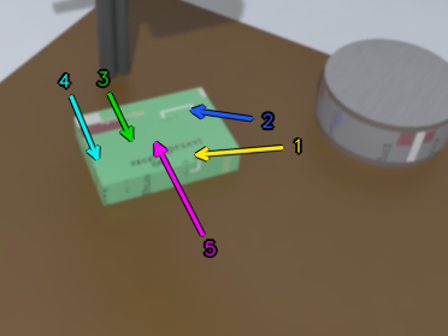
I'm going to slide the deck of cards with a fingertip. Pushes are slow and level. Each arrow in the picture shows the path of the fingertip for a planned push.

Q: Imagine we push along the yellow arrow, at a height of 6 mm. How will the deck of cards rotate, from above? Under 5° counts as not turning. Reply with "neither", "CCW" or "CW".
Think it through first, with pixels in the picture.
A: The push goes from (281, 147) to (197, 154).
In the picture, it goes mostly left.
The center of mass is at (155, 143).
The push's line passes below the center of mass.
Pushing left, below the center of mass, turns it clockwise.
Answer: CW
